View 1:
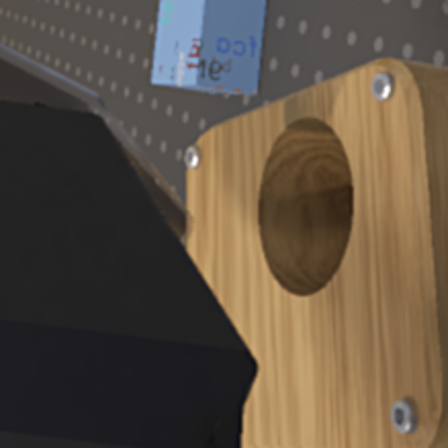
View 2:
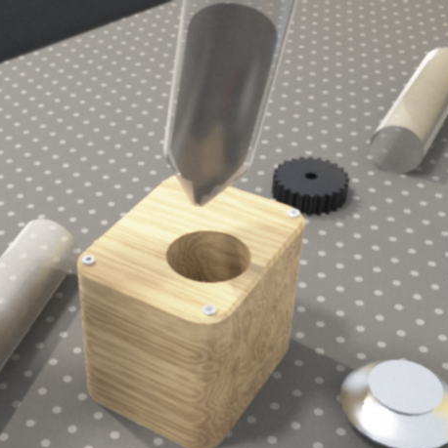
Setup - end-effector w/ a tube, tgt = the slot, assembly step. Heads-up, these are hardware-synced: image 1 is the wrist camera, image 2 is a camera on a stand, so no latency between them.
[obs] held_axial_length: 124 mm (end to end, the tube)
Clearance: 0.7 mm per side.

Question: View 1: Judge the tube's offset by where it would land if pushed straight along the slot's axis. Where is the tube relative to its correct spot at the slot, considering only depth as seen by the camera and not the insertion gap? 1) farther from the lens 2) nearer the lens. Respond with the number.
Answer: 1
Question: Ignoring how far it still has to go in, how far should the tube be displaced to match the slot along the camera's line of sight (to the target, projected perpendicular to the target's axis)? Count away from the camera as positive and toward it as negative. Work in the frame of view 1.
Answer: -2.1 mm
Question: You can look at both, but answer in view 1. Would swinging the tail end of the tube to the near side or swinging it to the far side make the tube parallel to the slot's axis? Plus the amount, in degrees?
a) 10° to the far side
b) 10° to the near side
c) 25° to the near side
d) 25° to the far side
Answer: a
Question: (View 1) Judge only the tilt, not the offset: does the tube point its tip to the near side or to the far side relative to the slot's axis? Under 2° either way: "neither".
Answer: Far side
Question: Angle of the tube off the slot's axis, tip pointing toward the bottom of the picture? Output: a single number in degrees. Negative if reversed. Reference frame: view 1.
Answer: 16
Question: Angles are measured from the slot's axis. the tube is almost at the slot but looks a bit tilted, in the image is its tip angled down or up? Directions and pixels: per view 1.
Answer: its tip is angled down.
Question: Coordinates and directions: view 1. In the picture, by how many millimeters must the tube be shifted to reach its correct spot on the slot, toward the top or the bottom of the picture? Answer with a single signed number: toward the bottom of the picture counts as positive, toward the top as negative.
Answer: -6.9 mm
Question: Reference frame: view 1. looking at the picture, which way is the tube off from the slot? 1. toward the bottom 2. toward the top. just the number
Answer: 1
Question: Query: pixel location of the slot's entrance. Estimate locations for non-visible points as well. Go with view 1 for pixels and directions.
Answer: [302, 205]
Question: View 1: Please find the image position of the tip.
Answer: [178, 230]
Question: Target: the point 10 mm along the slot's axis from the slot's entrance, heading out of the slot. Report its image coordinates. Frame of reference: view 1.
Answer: [241, 195]
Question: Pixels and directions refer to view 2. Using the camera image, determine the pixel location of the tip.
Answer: [198, 198]
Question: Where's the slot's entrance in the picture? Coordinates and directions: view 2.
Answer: [208, 255]
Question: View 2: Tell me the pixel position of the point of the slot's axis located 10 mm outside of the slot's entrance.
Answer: [209, 231]
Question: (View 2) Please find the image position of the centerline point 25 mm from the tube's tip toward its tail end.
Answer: [209, 148]
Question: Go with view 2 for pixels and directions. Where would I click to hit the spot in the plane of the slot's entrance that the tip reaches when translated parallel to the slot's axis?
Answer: [197, 243]
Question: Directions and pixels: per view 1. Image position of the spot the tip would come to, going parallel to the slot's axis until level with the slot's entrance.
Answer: [292, 248]
